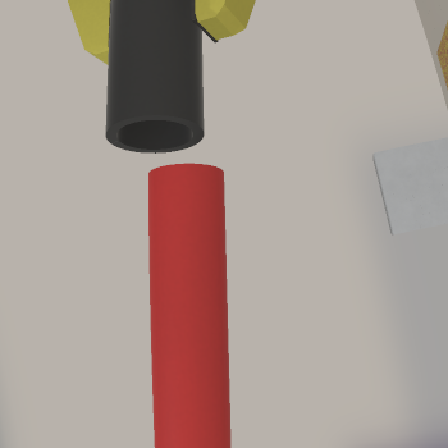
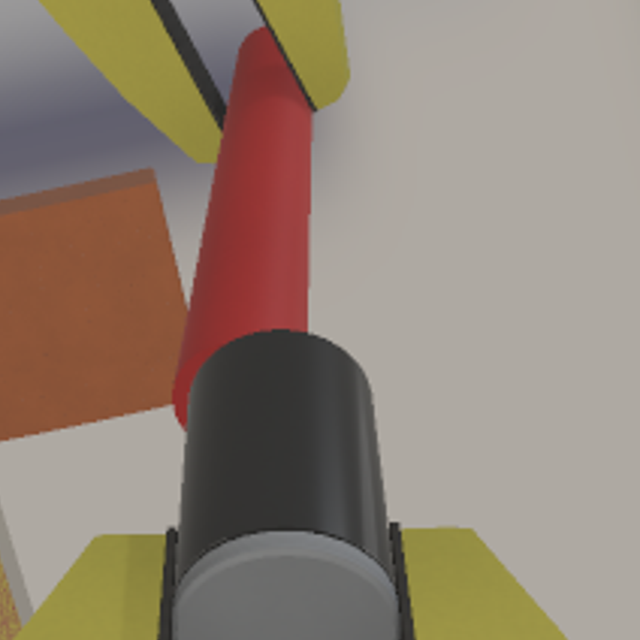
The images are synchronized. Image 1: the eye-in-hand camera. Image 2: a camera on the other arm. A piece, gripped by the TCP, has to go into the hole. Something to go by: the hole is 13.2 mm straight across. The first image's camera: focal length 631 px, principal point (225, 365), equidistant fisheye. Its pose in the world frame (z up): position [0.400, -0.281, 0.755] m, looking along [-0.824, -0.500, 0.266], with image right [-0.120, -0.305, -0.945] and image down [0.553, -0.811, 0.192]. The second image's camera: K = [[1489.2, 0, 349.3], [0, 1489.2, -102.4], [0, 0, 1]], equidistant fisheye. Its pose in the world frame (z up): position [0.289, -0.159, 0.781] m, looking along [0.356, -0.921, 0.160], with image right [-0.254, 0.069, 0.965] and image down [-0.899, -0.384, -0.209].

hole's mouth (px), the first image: (154, 135)
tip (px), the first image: (186, 173)
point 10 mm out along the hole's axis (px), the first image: (154, 190)
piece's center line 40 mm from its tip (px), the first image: (191, 409)
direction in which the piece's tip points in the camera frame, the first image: [-0.03, -1.00, -0.04]
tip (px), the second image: (239, 400)
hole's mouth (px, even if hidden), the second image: (280, 407)
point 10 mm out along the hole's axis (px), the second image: (279, 350)
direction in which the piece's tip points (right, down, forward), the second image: [0.02, 0.18, -0.98]
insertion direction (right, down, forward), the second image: [0.05, 0.24, -0.97]
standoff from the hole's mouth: 6.7 mm
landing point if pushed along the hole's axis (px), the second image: (238, 440)
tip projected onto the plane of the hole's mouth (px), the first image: (185, 137)
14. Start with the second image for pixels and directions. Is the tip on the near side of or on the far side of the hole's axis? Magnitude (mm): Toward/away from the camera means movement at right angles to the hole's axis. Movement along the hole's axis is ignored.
far side, 3.8 mm
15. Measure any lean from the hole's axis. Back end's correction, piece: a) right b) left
b
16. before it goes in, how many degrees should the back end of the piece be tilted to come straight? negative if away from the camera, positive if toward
+4°
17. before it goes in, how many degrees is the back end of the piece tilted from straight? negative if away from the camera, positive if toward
-4°
